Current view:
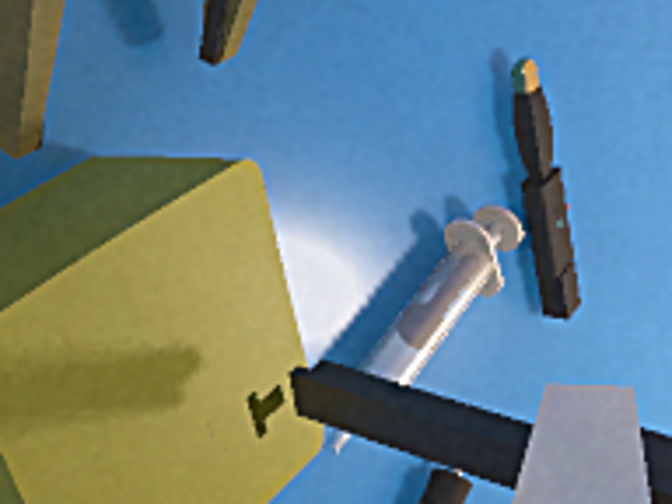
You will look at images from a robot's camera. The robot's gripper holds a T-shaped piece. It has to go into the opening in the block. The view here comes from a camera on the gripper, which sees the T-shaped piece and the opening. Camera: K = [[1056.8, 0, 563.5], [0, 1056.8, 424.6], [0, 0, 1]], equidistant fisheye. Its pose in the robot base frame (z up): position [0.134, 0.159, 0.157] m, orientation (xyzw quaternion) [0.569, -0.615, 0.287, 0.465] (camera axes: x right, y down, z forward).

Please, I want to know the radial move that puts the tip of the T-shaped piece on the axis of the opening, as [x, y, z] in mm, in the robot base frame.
[-6.9, -3.7, 0.0]
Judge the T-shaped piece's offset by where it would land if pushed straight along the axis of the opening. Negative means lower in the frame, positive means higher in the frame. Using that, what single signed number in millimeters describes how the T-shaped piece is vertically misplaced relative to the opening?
+5.5 mm
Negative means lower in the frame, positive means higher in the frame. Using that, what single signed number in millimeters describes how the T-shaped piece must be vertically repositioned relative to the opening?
-5.5 mm
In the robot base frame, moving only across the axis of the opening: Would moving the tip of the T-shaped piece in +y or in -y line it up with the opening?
-y
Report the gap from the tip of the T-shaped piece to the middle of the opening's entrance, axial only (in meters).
0.0120
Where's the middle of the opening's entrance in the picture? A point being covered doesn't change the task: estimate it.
(267, 405)
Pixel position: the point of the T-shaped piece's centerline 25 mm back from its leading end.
(436, 422)
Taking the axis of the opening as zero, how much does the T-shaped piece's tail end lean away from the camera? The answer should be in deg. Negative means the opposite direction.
3
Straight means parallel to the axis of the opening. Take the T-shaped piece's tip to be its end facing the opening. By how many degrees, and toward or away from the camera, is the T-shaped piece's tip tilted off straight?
3 degrees, toward the camera.
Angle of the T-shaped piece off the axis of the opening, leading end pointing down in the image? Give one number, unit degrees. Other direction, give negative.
-5
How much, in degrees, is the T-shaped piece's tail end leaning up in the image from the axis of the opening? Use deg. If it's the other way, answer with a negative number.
-5
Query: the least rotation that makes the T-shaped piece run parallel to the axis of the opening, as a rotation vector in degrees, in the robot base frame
[-1, 6, 0]
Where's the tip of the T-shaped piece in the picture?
(308, 380)
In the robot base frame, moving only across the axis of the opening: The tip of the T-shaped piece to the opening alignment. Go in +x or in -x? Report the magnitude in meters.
0.0069 m -x
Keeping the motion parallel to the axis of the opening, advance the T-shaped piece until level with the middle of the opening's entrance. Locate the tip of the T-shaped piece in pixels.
(253, 369)
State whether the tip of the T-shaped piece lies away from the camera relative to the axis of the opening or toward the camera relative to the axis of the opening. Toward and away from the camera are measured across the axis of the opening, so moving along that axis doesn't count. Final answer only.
Toward
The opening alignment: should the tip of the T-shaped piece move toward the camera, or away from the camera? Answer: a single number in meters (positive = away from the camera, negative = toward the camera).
0.0056
